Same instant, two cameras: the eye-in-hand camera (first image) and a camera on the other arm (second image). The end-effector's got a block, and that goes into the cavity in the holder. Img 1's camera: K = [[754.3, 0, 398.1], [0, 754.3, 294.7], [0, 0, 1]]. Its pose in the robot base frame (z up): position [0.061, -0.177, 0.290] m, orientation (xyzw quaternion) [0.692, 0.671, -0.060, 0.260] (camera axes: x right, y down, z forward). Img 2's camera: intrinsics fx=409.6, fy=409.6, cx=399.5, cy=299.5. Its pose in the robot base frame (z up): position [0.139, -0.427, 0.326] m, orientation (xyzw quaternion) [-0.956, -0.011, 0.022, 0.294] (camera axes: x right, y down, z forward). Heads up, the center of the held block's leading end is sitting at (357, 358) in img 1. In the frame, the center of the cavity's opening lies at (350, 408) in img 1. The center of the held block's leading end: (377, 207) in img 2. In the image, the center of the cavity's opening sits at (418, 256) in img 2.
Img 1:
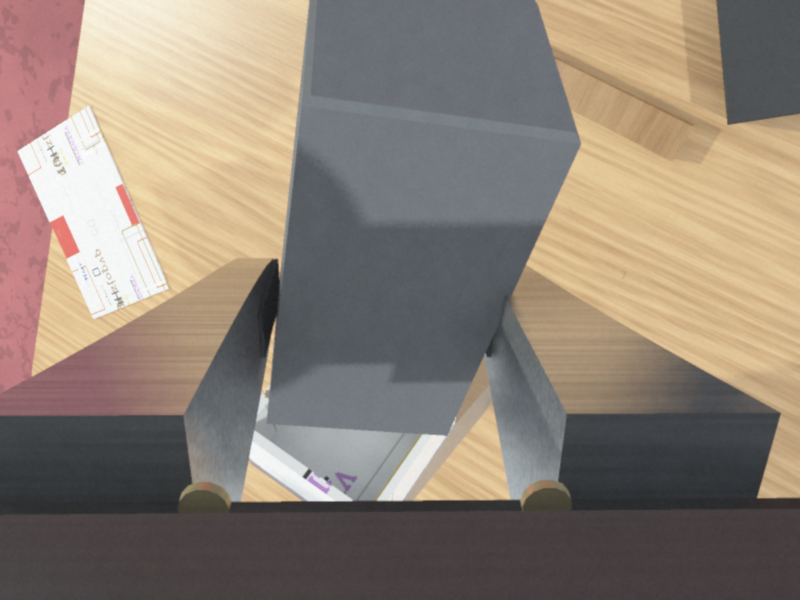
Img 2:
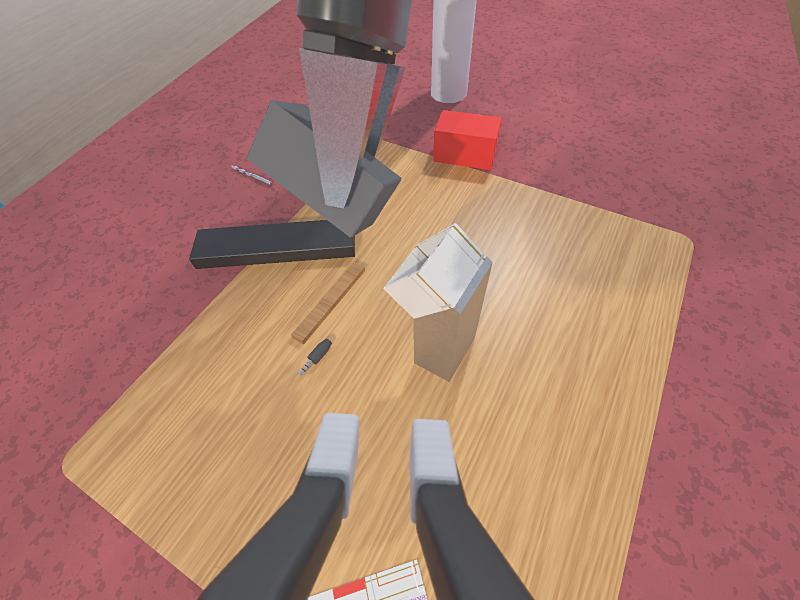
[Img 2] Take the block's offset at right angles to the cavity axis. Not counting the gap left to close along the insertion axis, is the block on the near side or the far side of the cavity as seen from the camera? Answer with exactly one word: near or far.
far

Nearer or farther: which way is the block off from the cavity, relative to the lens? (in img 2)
Farther

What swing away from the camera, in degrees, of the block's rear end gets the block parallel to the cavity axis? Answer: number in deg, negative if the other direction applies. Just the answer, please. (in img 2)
-14

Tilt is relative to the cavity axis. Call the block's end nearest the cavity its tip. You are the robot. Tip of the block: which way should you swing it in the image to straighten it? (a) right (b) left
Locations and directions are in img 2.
b

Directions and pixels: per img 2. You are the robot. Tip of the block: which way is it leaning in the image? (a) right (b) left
a

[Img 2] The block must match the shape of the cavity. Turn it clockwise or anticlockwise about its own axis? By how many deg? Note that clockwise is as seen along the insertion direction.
35° clockwise
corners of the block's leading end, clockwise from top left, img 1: (282, 291), (430, 305), (441, 433), (271, 422)
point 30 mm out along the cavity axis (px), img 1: (345, 361)
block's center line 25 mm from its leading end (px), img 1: (377, 278)
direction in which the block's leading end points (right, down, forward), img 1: [-0.19, 0.65, 0.74]
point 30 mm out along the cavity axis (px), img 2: (382, 219)
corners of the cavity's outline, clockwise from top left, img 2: (417, 245), (451, 227), (419, 270), (387, 284)
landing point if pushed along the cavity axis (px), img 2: (421, 252)
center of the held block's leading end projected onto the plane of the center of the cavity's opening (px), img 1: (361, 416)

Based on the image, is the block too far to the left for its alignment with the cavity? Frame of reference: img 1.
No

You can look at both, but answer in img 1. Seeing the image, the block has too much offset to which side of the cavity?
The right
